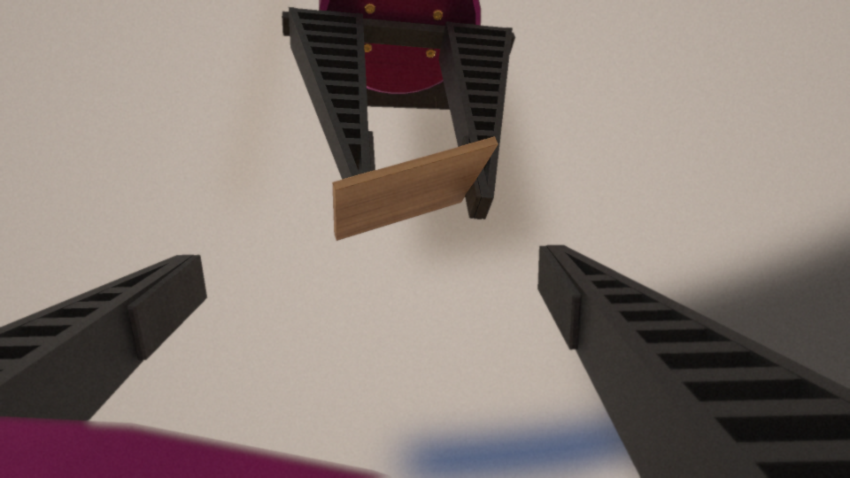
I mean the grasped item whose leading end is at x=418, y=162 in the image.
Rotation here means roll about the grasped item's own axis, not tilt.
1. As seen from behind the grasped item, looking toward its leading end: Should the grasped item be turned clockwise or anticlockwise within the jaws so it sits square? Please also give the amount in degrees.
anticlockwise, 18 deg
